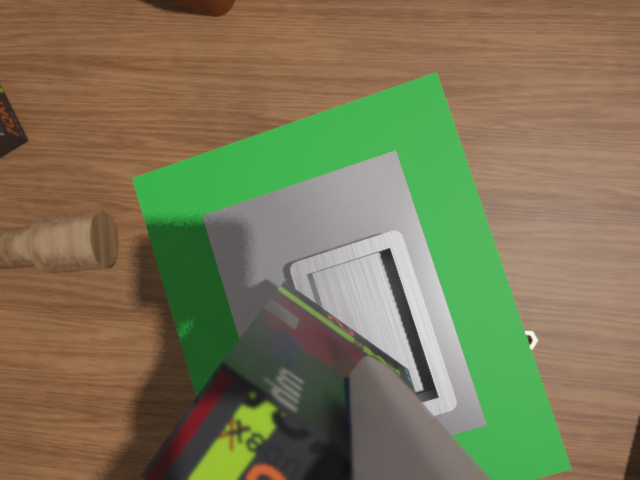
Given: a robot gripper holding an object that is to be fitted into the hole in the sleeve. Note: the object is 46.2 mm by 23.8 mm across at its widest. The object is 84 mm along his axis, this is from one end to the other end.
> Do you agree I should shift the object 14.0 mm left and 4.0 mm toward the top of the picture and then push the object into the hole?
Not yet. That move goes the wrong way. Swing the object's back end 4° left and 7° toward the top of the picture, pivoting on its tip. Turn it 36° clockwise, as seen from its back end. Move the object 14.0 mm right and 4.0 mm toward the top of the picture. Then slide it straight in.
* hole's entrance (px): [371, 334]
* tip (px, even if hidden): [323, 355]
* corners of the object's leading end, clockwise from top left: [285, 284], [404, 368], [361, 425], [244, 341]
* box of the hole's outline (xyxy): [306, 247, 439, 422]
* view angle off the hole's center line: 7°
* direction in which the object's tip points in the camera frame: [0.05, -0.09, 1.00]
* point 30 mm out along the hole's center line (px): [368, 347]

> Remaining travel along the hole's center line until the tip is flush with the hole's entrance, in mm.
Can't tell exactly when looking along the axis: roughly 12 to 33 mm. A look from the side would help.
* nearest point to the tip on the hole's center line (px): [369, 342]
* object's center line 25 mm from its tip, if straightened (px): [312, 370]
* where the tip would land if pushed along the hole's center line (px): [330, 346]
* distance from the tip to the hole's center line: 14.5 mm
